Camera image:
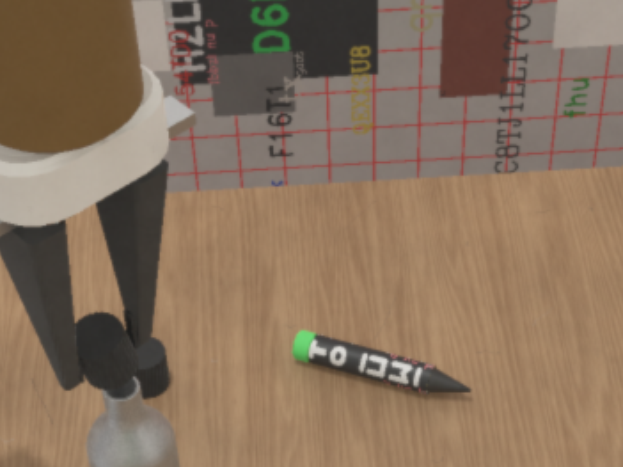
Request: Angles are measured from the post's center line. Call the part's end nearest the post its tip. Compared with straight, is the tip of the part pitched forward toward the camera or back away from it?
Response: The tip is pitched back away from the camera.
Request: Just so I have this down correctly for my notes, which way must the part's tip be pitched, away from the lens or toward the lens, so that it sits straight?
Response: Toward
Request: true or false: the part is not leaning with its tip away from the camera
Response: false
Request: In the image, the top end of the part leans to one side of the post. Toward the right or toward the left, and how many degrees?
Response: Toward the left, 11°
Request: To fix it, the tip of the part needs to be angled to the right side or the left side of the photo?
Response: It needs to be angled to the left side.
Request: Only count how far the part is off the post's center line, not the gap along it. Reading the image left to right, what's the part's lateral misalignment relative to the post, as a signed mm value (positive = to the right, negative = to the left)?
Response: -1.9 mm
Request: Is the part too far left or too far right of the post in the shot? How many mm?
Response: Left, 1.9 mm
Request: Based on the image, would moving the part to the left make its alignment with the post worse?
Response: Yes
